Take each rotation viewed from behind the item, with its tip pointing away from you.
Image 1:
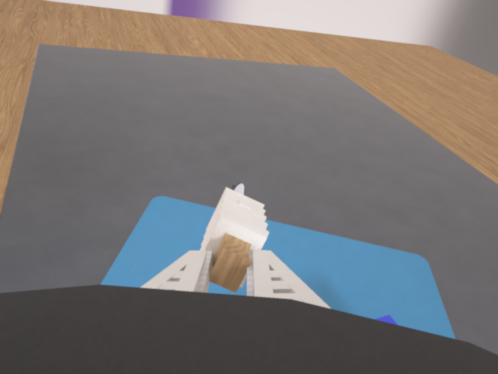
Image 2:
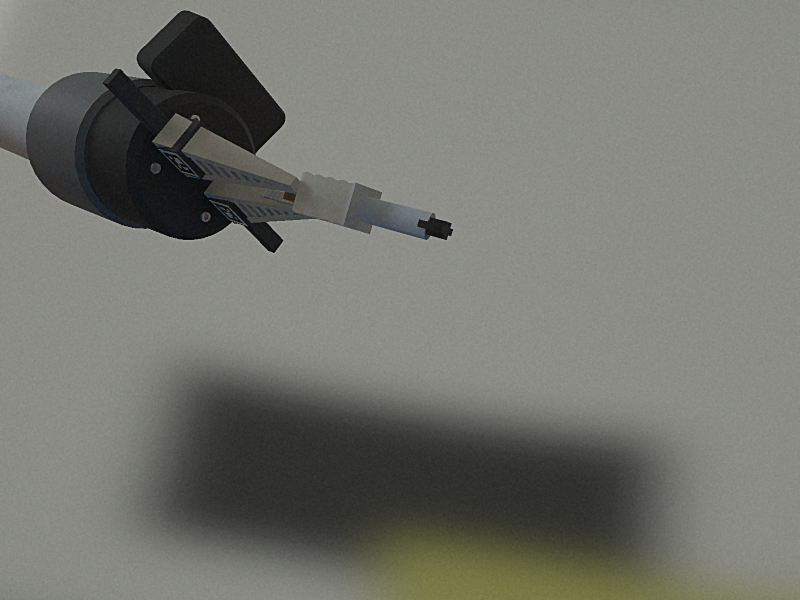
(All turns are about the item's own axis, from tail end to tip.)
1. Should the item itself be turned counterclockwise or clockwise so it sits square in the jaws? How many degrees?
counterclockwise, 25.4°
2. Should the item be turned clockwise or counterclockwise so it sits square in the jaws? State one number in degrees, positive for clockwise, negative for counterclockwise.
-25.4
